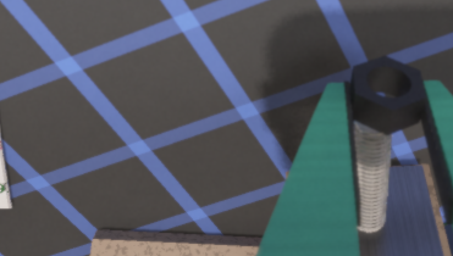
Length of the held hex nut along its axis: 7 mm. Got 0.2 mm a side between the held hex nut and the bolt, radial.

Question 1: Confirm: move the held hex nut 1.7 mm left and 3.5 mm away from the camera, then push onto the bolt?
No. Swing the held hex nut's tail end 6 degrees left, pivoting on its leading end. Then make that move, and push it straight on.
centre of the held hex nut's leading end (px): [383, 108]
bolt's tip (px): [373, 119]
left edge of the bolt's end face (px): [354, 118]
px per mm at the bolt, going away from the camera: 3.6
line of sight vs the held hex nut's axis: 47 degrees
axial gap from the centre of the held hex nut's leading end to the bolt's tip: 6.9 mm
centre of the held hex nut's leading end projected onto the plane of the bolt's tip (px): [381, 133]
